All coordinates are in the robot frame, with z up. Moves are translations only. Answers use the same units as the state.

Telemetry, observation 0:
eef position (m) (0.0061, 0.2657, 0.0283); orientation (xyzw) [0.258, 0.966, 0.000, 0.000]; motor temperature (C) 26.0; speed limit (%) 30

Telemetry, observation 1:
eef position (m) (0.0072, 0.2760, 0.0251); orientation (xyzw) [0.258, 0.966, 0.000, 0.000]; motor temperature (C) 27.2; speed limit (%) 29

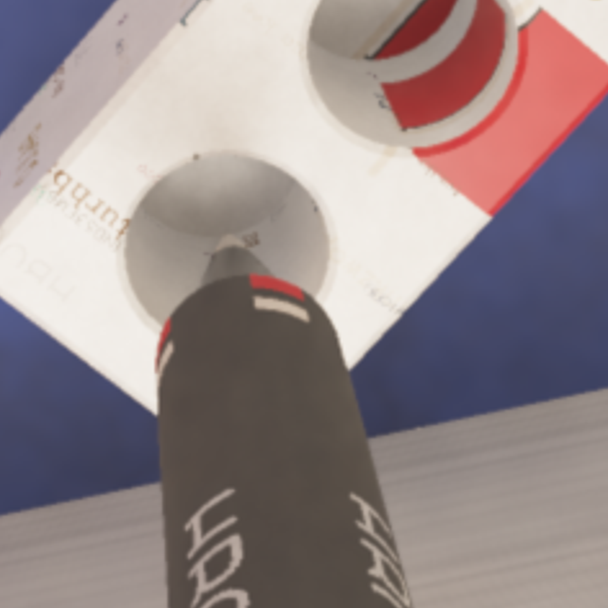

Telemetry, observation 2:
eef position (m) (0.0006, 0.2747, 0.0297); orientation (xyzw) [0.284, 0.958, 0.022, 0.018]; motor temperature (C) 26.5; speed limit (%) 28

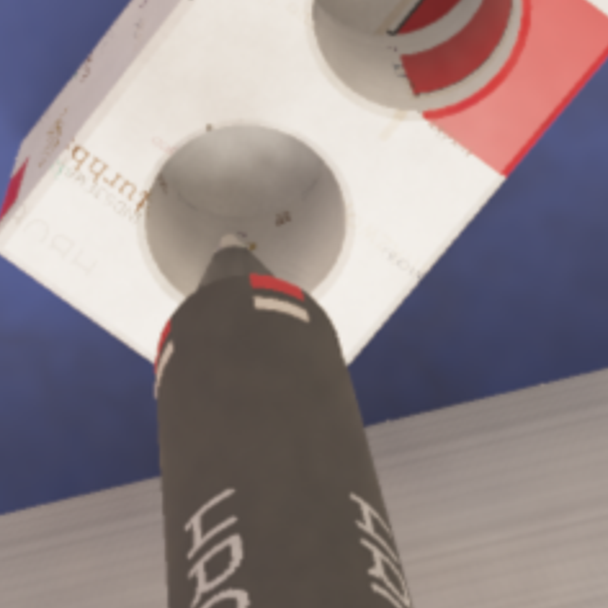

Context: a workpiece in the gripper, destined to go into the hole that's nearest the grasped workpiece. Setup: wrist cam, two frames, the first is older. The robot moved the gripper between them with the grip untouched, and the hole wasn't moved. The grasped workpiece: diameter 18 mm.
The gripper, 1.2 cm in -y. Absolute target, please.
(0.0006, 0.2627, 0.0297)
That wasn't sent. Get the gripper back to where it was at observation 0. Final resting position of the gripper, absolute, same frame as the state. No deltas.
(0.0061, 0.2657, 0.0283)
